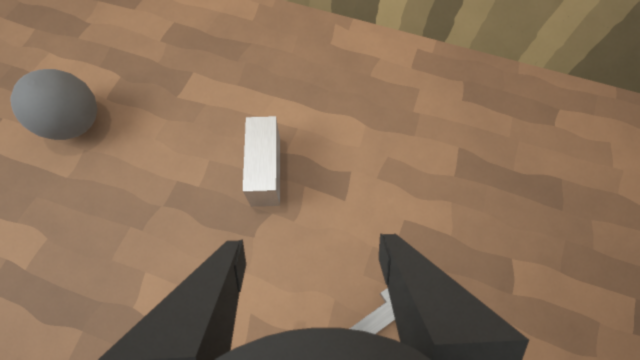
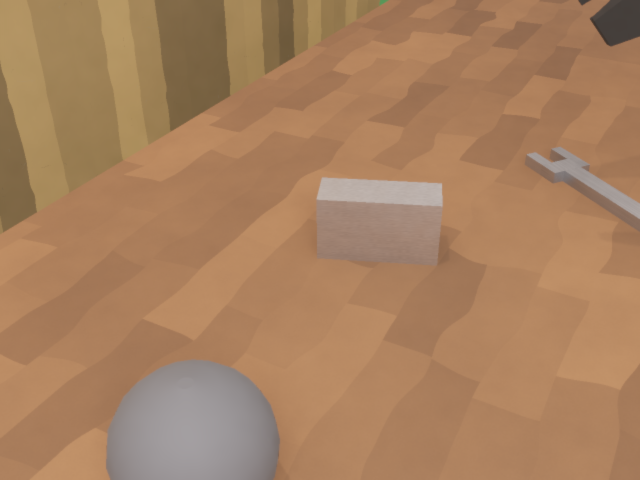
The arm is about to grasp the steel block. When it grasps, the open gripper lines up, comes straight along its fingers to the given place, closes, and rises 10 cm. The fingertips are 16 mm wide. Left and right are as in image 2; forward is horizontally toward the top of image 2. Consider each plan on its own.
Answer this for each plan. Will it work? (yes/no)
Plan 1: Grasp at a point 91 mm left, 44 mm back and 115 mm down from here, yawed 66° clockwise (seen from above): no
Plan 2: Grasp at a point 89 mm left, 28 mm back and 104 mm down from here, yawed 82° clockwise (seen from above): no
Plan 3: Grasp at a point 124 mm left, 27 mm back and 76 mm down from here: no
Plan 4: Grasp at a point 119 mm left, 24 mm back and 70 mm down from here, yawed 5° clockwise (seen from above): no
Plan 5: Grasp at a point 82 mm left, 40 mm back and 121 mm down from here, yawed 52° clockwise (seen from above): no
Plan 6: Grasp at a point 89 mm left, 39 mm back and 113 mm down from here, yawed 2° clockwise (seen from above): yes
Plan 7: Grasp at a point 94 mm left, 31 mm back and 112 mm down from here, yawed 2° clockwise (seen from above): yes
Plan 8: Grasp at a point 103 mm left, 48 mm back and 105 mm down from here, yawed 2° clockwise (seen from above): yes
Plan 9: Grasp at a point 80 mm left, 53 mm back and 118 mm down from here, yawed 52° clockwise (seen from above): no
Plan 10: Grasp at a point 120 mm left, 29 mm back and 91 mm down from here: yes
